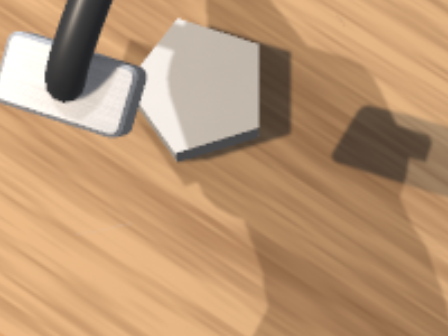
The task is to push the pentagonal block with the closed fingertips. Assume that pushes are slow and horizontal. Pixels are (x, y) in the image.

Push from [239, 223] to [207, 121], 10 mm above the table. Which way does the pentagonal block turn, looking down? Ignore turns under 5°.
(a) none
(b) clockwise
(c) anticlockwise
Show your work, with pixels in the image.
In the image, it goes mostly up.
The center of mass is at [199, 90].
The push's line passes through the center of mass.
Pushing up, through the center of mass, slides it with almost no turn.
Answer: a
